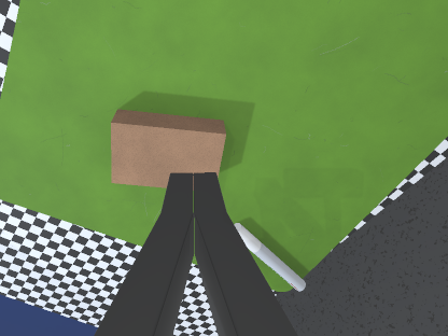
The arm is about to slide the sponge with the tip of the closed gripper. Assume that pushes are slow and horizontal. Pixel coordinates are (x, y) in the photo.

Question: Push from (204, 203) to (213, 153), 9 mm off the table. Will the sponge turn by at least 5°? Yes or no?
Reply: Yes
